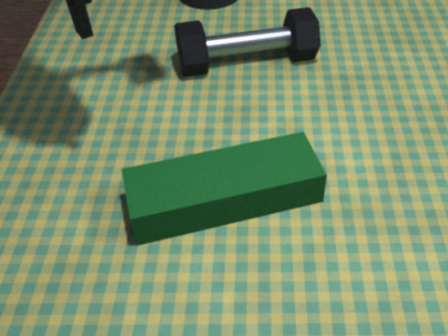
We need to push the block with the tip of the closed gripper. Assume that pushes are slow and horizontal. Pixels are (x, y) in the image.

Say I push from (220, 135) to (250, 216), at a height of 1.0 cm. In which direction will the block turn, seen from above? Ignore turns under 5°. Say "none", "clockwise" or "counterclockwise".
clockwise
